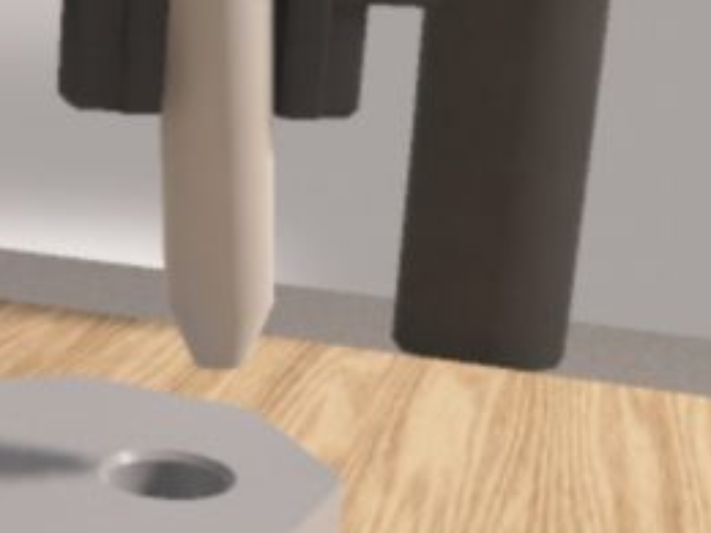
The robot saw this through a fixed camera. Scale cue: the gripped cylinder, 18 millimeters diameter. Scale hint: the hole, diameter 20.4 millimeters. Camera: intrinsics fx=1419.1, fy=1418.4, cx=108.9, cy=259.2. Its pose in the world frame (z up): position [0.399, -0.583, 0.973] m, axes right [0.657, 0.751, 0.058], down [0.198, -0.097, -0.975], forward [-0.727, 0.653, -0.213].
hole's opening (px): [167, 473]
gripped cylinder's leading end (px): [220, 361]
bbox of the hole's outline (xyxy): [106, 452, 227, 496]
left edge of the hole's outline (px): [106, 468]
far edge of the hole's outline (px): [169, 452]
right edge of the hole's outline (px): [227, 478]
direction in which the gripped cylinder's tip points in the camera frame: [0.04, 0.97, 0.24]
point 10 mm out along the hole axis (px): [171, 416]
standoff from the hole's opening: 19.2 mm
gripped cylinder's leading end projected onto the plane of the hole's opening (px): [211, 470]
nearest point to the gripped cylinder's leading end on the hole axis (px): [174, 363]
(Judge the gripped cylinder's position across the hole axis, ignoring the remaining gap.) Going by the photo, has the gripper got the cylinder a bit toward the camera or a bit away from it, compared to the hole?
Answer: A bit away from the camera, 3.2 mm.
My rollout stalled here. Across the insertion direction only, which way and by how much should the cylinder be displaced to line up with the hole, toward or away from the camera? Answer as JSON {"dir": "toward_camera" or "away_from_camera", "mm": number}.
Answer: {"dir": "toward_camera", "mm": 3.2}
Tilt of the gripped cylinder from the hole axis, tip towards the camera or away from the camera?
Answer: away
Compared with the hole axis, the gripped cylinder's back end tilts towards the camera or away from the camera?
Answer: towards
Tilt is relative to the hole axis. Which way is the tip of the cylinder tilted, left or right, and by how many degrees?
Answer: Right, 5.2 degrees
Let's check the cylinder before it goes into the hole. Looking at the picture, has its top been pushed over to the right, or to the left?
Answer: Left
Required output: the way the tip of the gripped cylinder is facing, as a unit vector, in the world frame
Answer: [0.04, 0.09, -1.00]
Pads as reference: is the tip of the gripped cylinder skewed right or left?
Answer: right
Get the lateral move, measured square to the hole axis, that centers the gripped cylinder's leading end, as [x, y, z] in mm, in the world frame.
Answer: [-3.1, -7.5, 0.0]
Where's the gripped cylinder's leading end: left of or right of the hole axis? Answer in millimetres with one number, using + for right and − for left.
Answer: 7.4
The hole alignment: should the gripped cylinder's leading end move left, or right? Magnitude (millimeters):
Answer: left, 7.4 mm
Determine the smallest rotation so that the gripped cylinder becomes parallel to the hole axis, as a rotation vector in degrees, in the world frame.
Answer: [-5, 2, 0]
